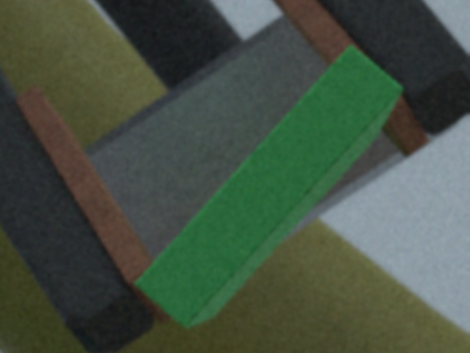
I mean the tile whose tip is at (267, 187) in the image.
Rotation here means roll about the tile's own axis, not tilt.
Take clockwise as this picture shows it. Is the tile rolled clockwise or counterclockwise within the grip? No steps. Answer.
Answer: counterclockwise

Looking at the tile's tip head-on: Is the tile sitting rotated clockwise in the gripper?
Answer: no

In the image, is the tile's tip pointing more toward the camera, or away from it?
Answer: toward
